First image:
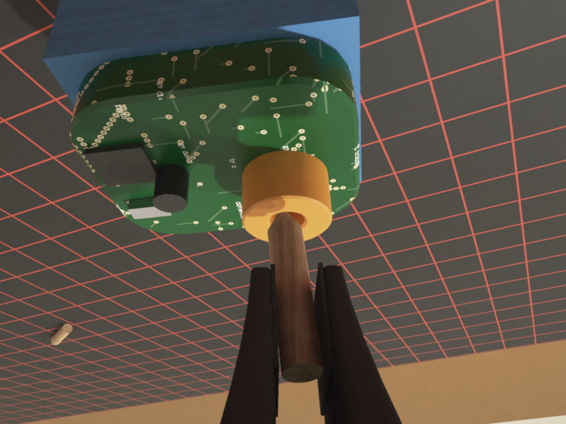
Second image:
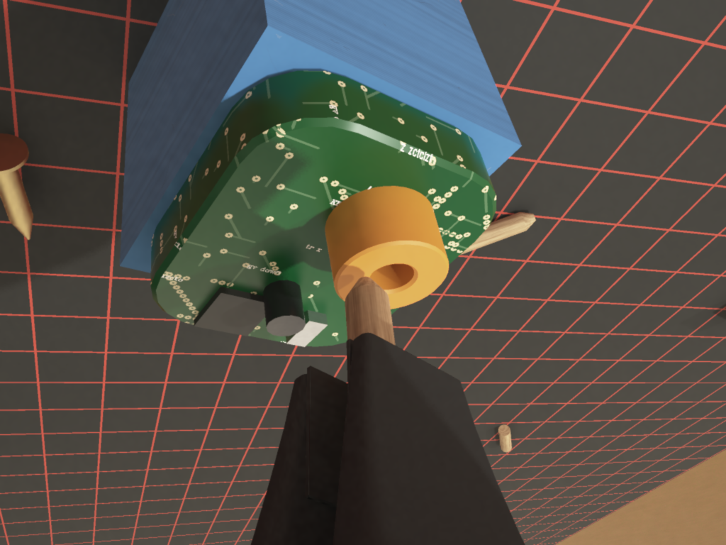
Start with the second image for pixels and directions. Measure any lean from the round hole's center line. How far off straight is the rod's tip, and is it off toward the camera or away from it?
10°, away from the camera
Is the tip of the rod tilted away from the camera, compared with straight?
Yes
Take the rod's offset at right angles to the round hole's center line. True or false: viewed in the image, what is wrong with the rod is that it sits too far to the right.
False
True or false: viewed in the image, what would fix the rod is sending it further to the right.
True
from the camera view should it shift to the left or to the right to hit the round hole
to the right
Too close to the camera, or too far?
Too close.
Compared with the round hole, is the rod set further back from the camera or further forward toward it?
Further forward
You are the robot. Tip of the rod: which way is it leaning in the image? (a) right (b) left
a
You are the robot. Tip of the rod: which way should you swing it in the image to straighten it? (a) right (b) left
b
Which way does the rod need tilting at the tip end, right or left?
Left
